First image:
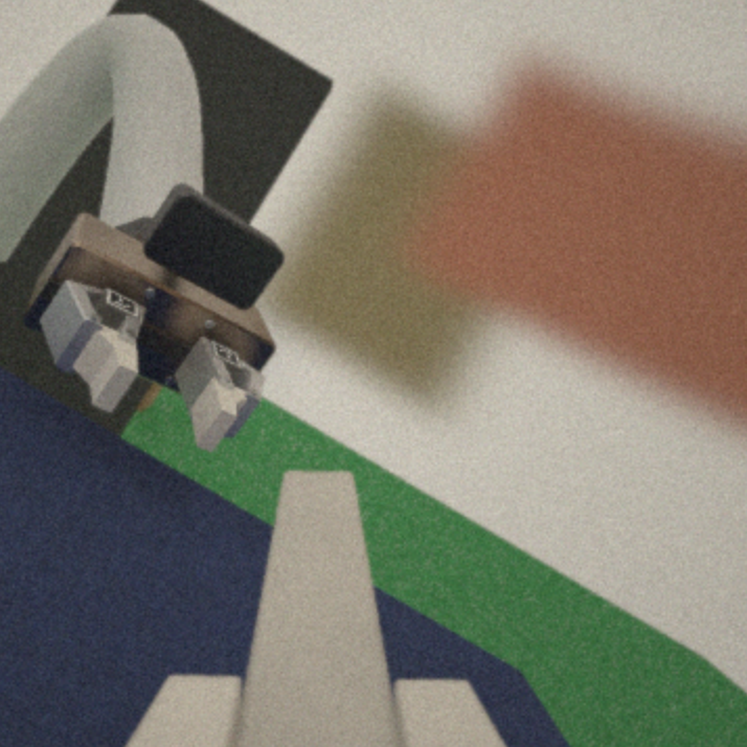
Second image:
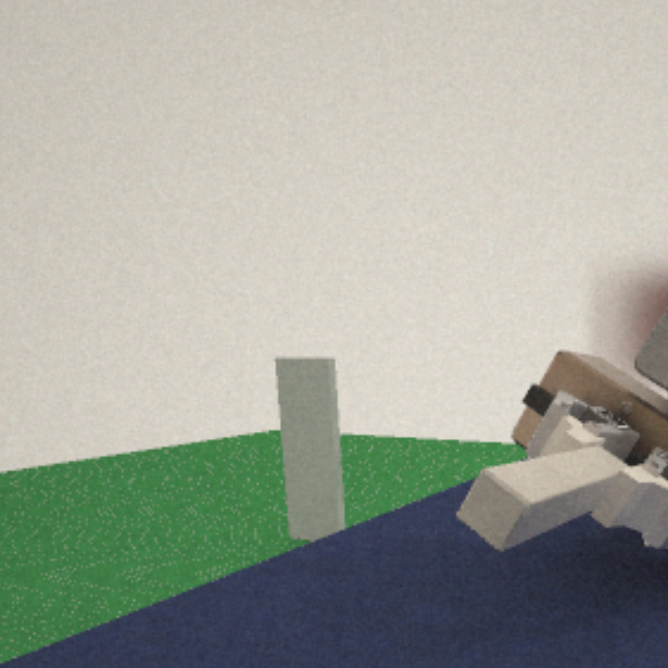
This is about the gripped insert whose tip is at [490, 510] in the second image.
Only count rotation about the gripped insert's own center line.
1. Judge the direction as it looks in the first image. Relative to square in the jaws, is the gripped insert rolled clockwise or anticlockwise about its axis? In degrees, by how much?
0.0°
